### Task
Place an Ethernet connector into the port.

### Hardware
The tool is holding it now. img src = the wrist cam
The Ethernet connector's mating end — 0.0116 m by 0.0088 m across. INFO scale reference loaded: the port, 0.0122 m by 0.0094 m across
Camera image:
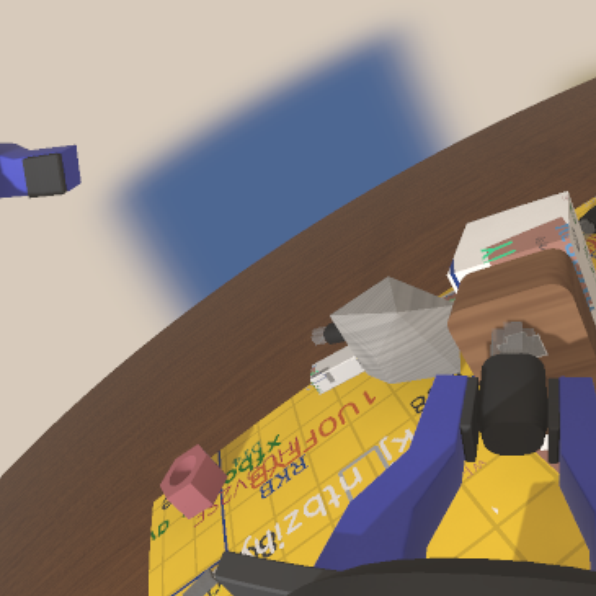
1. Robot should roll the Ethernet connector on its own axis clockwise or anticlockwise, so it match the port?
anticlockwise

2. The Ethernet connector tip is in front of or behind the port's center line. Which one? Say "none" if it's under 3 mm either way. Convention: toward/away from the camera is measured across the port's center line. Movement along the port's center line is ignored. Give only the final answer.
In front

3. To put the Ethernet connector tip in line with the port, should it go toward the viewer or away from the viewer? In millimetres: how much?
Away, 5.3 mm

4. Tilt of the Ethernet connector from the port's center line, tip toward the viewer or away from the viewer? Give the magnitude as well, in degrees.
Away, 2°

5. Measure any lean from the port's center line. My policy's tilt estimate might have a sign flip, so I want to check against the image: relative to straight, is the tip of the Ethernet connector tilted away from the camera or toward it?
The tip is tilted away from the camera.

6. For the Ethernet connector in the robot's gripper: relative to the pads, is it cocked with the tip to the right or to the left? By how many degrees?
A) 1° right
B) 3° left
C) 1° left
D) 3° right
B

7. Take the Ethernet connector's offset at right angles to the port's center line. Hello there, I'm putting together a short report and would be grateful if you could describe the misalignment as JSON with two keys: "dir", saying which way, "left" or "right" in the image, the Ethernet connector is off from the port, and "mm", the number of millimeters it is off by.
{"dir": "left", "mm": 2.9}

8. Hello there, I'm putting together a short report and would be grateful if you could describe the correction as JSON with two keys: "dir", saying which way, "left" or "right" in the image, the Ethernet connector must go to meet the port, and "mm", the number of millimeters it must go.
{"dir": "right", "mm": 2.9}

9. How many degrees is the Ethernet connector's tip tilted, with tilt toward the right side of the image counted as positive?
-4°
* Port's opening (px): (522, 350)
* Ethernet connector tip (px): (513, 337)
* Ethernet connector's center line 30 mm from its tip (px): (513, 412)
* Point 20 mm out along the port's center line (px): (517, 398)
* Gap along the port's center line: 1.7 mm
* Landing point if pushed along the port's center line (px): (513, 334)
